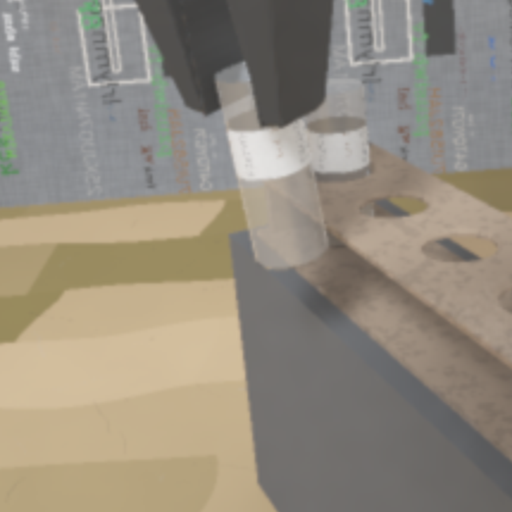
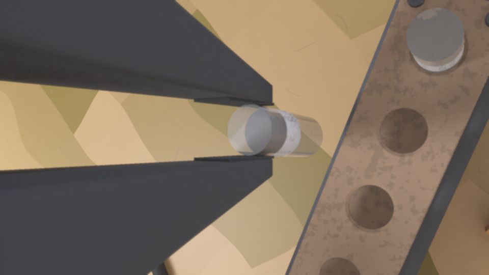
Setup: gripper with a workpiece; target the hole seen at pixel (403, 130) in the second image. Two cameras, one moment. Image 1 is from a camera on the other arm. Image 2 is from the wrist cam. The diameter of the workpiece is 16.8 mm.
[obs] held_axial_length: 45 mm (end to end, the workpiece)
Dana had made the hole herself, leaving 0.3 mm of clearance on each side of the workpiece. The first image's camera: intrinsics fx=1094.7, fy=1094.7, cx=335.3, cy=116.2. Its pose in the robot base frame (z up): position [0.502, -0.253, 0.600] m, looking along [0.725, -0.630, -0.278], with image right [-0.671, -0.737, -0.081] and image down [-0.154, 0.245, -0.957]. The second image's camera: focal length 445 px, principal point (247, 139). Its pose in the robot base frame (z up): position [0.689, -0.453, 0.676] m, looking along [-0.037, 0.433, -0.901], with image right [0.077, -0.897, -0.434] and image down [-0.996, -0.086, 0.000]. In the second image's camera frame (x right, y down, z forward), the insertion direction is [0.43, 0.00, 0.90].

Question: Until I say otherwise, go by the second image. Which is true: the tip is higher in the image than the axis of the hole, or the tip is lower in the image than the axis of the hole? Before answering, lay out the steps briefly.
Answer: Tip at (304, 136), hole at (403, 130)
Gap along the axis ≈ 0.9 mm
Pushed straight in, it lands at (305, 136)
Its miss has a component of 5.4 px toward the bottom of the picture
Scale that way ≈ 2.53 px/mm
Offset = 5.4 / 2.53 = 2.1 mm
Answer: lower
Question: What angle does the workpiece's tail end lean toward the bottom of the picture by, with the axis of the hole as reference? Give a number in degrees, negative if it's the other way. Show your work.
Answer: Tip at (304, 136)
30 mm back along its center line: (269, 132)
If it were straight, that would be at (277, 136)
The difference has a component of 3.8 px toward the top of the picture
At about 2.83 px/mm, that's 3.8 / 2.83 = 1.3 mm
Its tail end leans asin(1.3 / 30) = 2° that way, so its tip points toward the bottom of the picture
Answer: -2
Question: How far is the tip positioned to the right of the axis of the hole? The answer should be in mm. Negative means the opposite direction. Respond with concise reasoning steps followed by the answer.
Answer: Tip at (304, 136), hole at (403, 130)
Gap along the axis ≈ 0.9 mm
Pushed straight in, it lands at (305, 136)
Its miss has a component of 97.7 px to the left
Scale that way ≈ 2.54 px/mm
Offset = 97.7 / 2.54 = 38.5 mm
Answer: -38.5
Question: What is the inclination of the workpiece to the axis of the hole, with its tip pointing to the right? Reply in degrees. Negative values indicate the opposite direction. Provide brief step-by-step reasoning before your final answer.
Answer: Tip at (304, 136)
30 mm back along its center line: (269, 132)
If it were straight, that would be at (277, 136)
The difference has a component of 7.5 px to the left
At about 2.62 px/mm, that's 7.5 / 2.62 = 2.9 mm
Its tail end leans asin(2.9 / 30) = 6° that way, so its tip points to the right
Answer: +6
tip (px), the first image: (292, 254)
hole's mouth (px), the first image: (393, 203)
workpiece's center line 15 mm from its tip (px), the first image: (279, 194)
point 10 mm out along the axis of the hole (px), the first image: (391, 166)
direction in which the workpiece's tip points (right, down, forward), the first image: [0.18, 0.93, 0.31]
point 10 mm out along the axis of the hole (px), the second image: (399, 130)
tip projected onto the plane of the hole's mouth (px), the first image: (293, 258)
